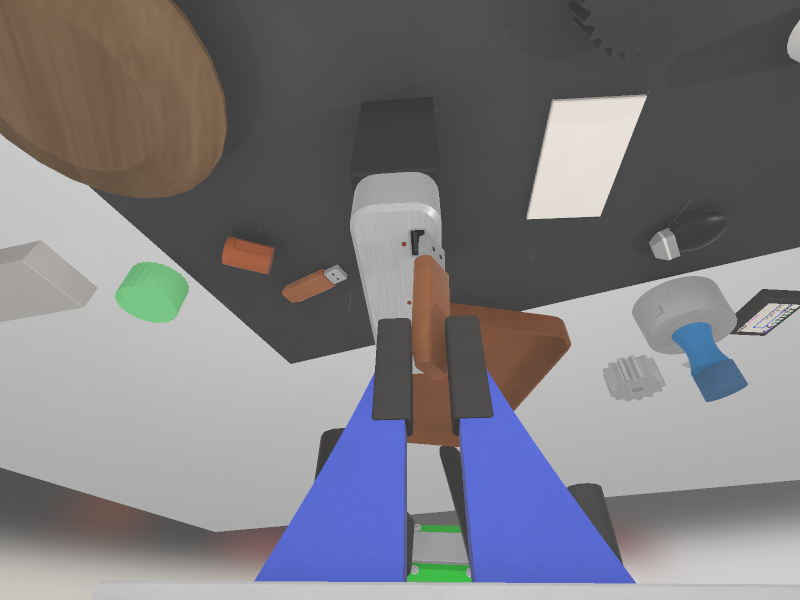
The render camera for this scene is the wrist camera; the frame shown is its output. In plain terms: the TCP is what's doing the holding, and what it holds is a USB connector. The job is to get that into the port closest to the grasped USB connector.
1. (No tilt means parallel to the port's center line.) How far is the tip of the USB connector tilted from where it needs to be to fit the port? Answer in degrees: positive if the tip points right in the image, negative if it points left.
+3°
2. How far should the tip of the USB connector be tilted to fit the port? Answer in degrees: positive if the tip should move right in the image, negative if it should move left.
-3°
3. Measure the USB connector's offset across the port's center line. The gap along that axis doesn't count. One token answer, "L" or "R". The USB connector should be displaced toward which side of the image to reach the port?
L
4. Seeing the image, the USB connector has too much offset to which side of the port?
The right
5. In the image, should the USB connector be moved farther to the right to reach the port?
No
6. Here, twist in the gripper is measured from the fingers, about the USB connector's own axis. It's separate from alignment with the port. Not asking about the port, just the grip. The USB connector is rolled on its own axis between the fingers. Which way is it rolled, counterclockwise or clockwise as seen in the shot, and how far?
Counterclockwise, 30°
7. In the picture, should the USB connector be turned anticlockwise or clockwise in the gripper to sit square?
clockwise
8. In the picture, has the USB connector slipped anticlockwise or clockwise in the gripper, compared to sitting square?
anticlockwise
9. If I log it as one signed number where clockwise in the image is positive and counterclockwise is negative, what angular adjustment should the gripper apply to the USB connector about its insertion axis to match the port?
30°
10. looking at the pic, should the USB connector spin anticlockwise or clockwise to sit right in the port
clockwise
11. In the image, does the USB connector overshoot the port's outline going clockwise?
No.
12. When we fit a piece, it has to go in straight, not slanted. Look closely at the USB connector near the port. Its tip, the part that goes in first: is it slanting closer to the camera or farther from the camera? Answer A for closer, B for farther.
A
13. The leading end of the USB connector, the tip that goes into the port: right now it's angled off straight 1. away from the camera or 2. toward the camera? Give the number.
2
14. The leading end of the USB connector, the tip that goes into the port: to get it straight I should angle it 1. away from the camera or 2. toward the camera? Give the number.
1
